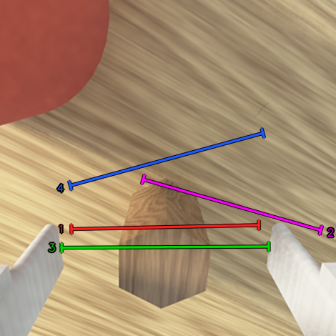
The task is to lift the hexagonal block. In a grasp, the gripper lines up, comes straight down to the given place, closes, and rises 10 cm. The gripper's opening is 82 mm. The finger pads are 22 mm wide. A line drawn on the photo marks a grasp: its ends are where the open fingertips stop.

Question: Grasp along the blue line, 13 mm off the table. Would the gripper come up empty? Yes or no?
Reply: Yes
